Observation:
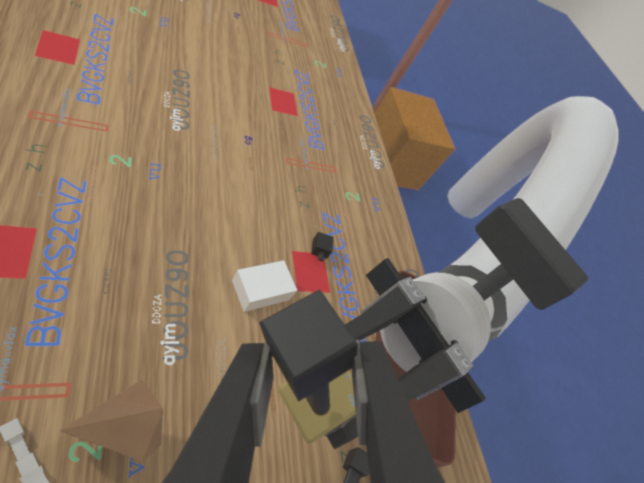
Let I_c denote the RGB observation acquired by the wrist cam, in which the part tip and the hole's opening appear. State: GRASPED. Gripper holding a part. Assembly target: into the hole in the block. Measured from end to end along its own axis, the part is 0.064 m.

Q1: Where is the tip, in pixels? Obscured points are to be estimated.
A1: (316,396)

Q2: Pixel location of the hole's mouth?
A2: (316,397)

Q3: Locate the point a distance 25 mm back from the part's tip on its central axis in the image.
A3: (313,376)

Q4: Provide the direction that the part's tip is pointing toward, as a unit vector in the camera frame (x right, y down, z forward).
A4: [0.03, 0.58, 0.81]

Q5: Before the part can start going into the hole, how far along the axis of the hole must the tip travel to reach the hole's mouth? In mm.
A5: Hard to tell from nearly end-on: roughly 0 to 21 mm. A look from the side would help.

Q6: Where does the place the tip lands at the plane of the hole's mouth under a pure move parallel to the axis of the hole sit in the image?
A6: (316,397)

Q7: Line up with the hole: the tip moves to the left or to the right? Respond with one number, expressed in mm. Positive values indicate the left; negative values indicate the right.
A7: -0.1

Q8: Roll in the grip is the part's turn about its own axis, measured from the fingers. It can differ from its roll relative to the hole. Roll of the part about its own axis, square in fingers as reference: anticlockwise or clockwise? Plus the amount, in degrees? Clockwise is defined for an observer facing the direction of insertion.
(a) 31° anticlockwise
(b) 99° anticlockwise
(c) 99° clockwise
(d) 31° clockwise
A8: a

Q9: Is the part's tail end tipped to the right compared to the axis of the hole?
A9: no

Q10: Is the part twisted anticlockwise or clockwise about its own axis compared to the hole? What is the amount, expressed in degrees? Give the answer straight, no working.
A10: 0°

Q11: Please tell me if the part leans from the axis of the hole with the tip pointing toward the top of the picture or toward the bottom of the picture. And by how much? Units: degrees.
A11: 15° down

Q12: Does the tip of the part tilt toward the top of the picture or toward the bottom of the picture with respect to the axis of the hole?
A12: down
